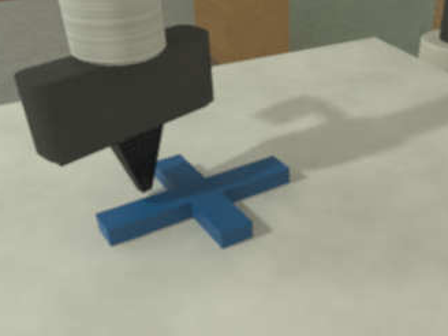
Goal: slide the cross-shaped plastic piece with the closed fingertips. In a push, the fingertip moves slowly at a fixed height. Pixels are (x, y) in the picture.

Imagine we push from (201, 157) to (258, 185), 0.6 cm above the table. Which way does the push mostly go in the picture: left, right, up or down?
right

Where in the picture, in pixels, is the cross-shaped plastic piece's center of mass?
(199, 197)

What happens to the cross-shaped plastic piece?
It slides, and turns clockwise by about 20° (seen from above).
